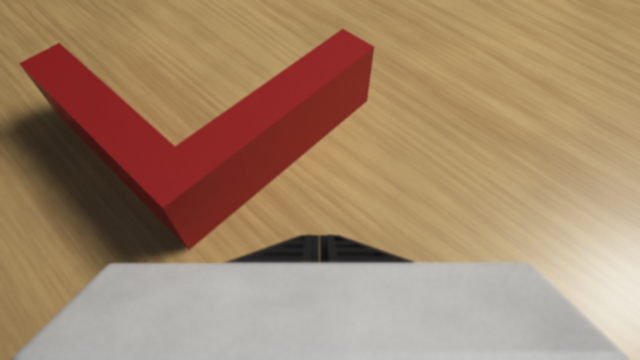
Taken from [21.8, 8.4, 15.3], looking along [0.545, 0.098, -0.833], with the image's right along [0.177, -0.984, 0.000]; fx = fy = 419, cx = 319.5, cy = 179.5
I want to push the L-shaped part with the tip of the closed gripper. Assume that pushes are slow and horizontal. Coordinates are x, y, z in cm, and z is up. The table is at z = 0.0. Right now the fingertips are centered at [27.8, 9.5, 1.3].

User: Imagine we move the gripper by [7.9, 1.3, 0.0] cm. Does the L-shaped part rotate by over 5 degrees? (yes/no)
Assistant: yes
